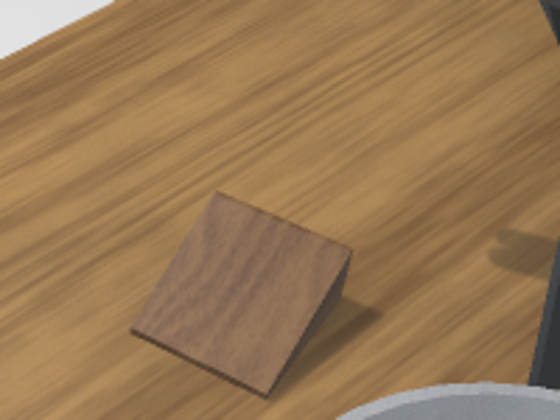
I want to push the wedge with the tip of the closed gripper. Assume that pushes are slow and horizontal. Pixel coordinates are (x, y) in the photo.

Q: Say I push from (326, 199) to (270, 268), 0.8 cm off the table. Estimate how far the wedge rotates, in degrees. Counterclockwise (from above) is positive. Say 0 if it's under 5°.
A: 0
